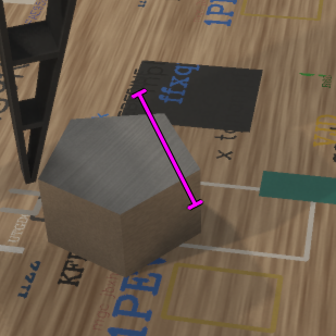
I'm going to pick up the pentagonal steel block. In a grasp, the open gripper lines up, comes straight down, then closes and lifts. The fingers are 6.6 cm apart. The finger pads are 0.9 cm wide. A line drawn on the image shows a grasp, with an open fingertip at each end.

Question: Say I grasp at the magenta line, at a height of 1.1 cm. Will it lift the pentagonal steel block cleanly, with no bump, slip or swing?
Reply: No.
